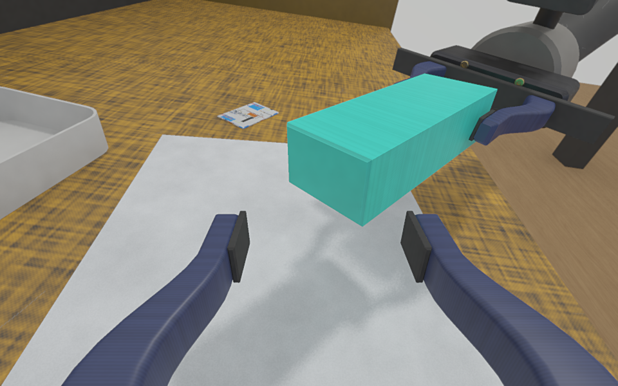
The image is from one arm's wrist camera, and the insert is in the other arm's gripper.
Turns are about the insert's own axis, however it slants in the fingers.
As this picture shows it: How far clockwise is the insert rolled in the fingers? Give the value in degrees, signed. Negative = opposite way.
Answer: -7

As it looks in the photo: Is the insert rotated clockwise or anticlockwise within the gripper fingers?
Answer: Anticlockwise

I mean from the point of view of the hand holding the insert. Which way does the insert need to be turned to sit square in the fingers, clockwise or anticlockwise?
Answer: Anticlockwise

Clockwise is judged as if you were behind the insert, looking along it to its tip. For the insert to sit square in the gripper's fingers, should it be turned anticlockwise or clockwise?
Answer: Anticlockwise
